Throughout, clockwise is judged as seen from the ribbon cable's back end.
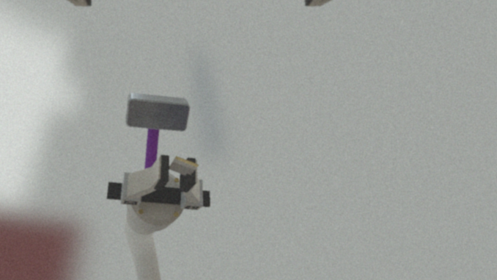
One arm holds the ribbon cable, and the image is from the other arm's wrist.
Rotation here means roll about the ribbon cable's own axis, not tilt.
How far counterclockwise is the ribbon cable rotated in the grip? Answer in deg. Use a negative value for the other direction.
+16

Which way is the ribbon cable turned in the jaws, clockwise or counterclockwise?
Counterclockwise
